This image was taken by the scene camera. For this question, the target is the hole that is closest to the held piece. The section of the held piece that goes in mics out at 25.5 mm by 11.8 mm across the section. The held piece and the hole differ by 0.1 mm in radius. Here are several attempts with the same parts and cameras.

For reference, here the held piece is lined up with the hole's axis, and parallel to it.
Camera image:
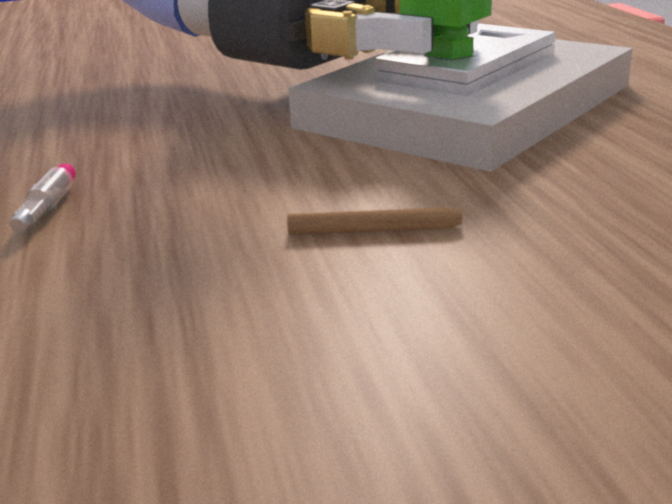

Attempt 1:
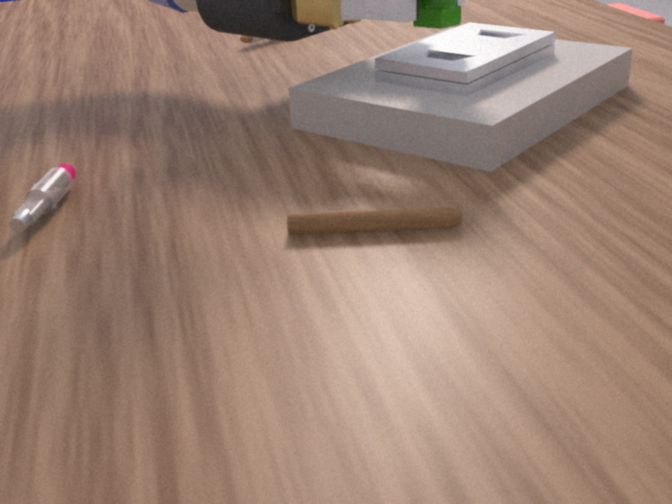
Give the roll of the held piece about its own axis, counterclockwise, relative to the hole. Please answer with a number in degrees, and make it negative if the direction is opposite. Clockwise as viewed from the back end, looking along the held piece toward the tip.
7
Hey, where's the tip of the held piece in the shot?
(432, 25)
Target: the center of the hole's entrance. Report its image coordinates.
(445, 55)

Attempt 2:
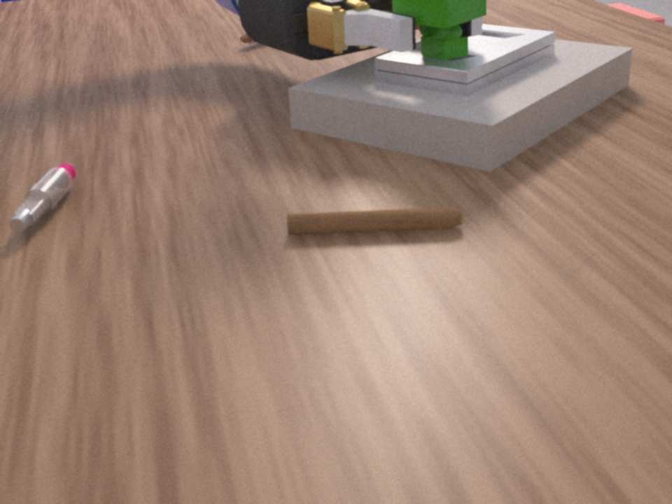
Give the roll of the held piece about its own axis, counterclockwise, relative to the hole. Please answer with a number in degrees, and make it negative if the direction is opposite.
-9
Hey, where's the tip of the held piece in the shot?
(440, 55)
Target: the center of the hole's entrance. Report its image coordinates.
(445, 55)

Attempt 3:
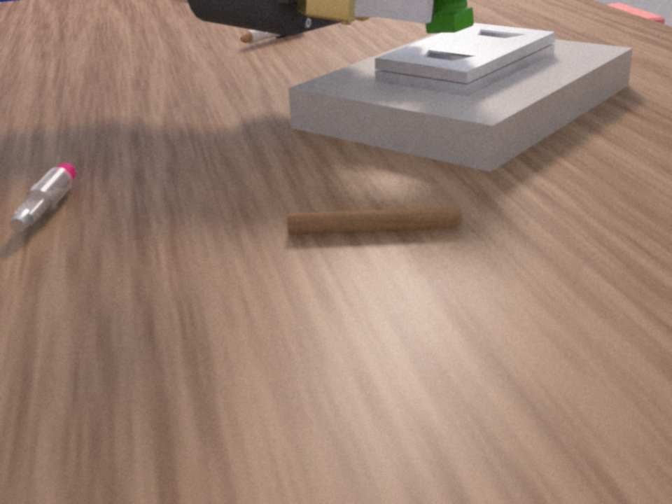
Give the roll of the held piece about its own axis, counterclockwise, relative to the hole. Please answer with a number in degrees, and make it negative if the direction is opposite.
9
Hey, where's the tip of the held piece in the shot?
(445, 30)
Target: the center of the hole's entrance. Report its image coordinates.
(445, 55)

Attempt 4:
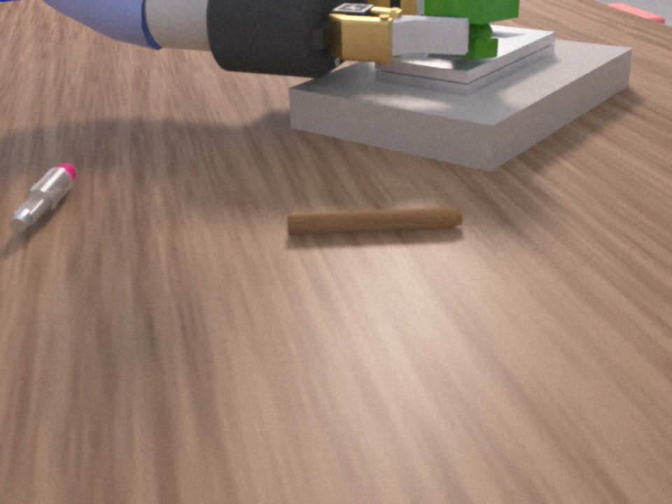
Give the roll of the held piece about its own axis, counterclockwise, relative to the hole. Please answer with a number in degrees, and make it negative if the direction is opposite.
-7
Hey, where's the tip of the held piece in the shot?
(468, 55)
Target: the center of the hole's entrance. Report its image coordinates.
(445, 55)

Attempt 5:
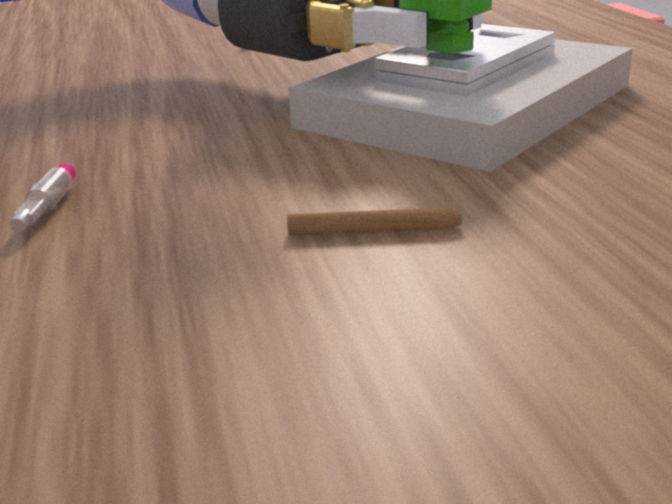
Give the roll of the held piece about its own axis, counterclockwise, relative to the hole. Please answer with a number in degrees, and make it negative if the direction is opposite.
0
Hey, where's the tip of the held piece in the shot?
(445, 49)
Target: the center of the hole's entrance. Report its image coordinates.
(445, 55)

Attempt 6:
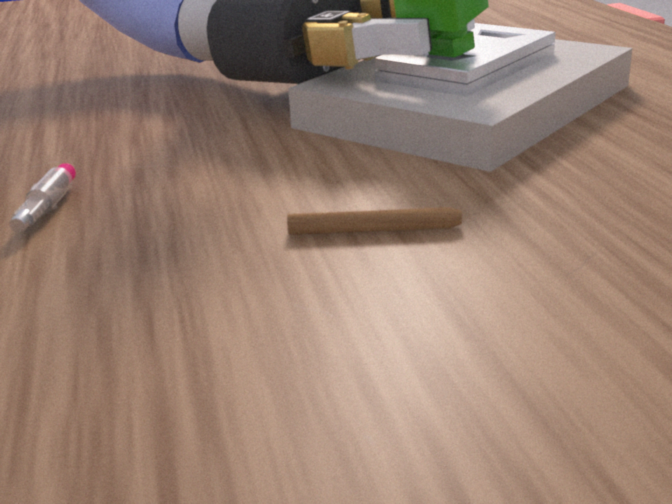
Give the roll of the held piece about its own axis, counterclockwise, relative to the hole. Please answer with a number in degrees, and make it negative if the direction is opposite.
0
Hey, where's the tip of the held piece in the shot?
(447, 51)
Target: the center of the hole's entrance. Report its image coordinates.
(445, 55)

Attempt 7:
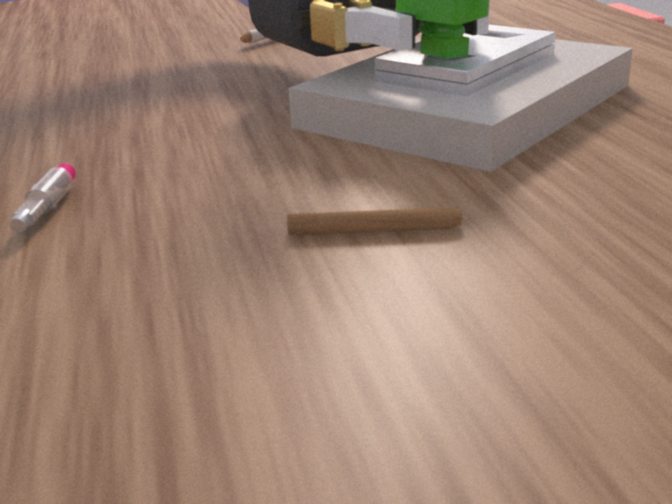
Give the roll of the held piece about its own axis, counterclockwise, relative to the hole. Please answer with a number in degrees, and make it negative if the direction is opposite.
0
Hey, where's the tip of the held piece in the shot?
(439, 54)
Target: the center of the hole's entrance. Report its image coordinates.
(445, 55)
